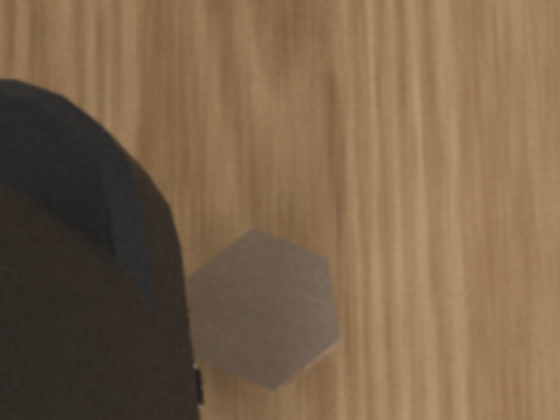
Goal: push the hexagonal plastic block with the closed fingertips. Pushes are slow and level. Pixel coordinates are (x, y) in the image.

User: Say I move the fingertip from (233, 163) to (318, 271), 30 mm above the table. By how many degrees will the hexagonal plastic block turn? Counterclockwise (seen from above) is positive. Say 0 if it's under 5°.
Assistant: -21
